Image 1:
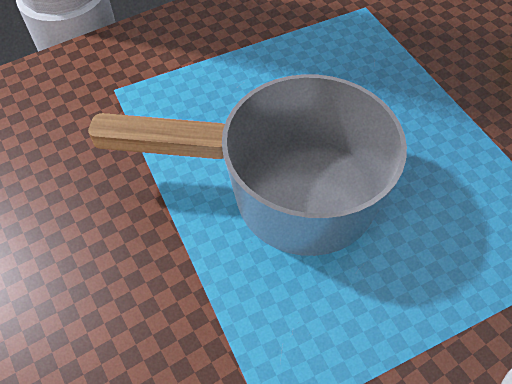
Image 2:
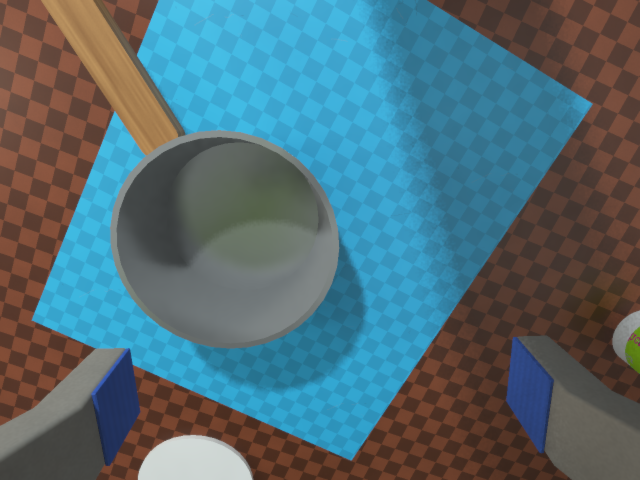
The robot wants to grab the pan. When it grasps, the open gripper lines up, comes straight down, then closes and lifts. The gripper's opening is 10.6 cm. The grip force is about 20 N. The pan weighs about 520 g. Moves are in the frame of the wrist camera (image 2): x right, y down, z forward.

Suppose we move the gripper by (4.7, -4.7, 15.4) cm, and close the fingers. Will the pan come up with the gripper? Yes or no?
Yes

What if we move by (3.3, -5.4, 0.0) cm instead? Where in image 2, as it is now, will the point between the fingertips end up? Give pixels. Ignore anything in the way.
(440, 185)

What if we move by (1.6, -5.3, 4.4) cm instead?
(364, 201)

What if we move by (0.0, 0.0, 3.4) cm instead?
(322, 346)
